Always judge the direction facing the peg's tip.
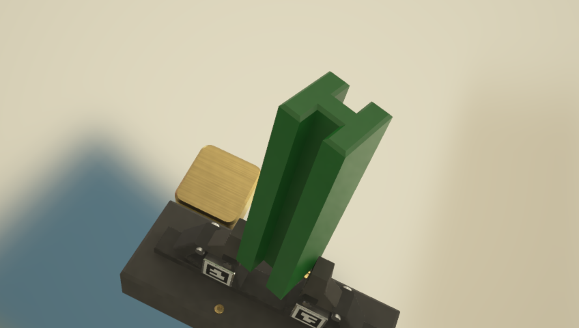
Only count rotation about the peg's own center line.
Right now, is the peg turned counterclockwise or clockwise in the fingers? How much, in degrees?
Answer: 18° clockwise
